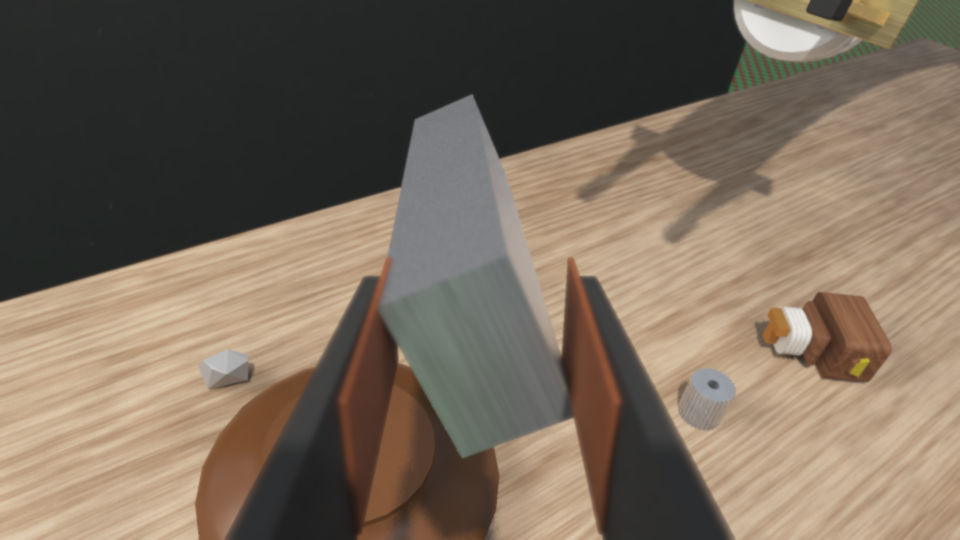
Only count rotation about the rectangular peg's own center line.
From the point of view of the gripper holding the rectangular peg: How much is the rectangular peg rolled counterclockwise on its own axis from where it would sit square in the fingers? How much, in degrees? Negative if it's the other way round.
23

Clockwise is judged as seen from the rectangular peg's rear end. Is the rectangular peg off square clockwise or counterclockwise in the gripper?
counterclockwise
